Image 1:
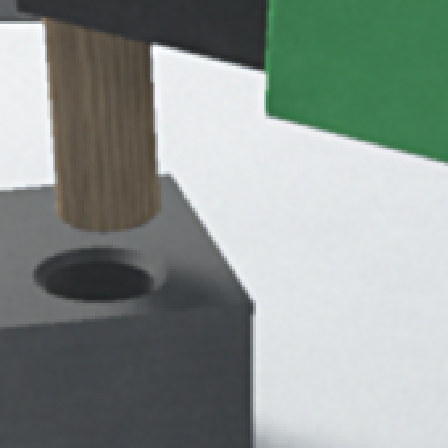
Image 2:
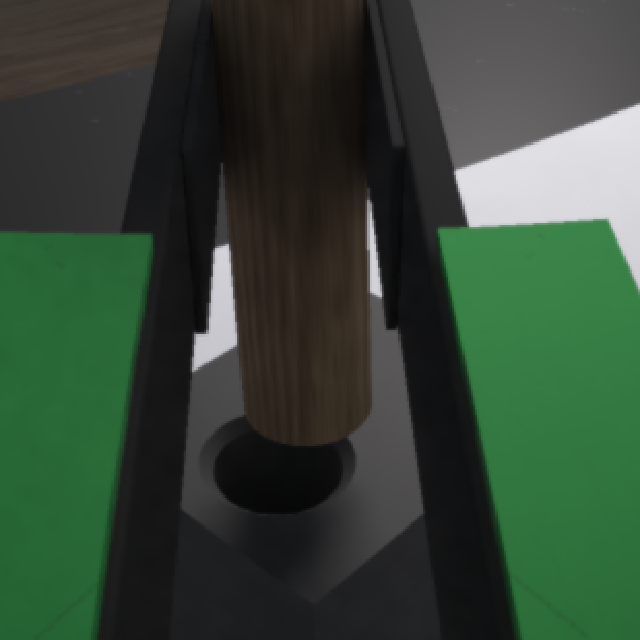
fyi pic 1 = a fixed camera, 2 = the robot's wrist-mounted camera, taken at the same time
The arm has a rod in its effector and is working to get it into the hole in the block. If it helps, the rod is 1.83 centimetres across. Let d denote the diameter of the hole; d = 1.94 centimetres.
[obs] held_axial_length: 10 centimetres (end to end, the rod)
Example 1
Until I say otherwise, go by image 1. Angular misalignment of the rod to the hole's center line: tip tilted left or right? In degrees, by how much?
right, 2 deg

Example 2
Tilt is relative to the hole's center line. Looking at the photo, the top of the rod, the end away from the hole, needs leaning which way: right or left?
right

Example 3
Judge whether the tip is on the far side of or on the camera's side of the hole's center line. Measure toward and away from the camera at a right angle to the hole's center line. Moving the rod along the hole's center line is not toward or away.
far side

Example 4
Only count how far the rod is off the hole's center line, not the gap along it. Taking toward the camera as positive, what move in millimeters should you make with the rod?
4.4 mm
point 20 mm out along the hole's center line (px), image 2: (273, 360)
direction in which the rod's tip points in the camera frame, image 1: [0.10, 0.93, 0.36]
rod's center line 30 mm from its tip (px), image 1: (98, 51)
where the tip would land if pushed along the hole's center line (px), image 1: (109, 263)
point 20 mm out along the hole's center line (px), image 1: (96, 168)
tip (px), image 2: (307, 409)
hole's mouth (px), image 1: (99, 274)
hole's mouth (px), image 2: (277, 460)
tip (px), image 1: (108, 213)
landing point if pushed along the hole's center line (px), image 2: (308, 455)
